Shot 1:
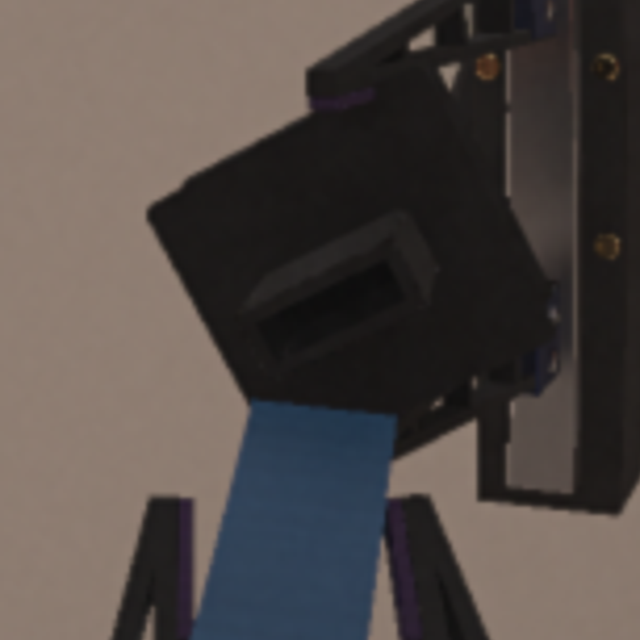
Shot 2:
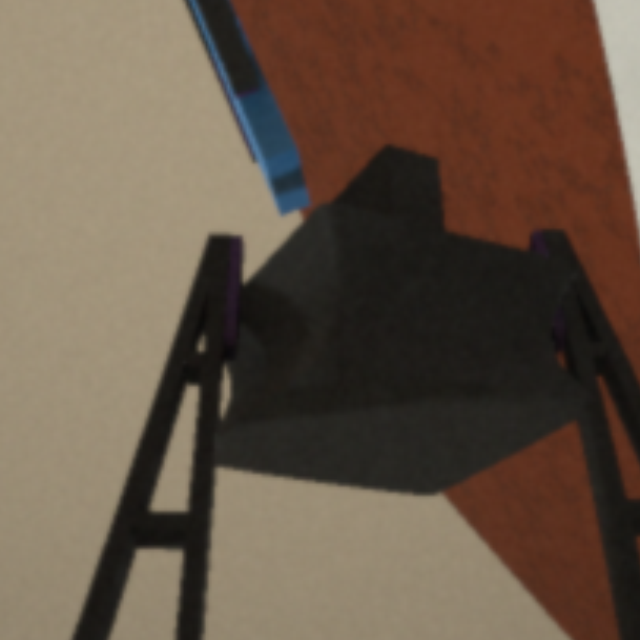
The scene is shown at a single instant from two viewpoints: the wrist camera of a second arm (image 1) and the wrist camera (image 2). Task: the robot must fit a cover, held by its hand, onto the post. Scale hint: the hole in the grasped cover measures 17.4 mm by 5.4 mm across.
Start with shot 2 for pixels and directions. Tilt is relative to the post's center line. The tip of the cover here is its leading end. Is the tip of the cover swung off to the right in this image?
Yes.
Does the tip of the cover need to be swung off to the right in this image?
No.
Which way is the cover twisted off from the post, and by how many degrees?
Clockwise, 34°
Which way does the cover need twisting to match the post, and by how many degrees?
Counterclockwise, 34°
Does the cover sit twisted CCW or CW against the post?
It sits twisted 34° CW.
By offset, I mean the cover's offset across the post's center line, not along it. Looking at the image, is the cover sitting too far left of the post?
No
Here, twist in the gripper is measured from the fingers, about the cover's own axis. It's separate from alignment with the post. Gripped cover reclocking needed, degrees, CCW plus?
+26°
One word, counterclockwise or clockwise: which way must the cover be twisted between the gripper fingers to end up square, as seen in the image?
counterclockwise
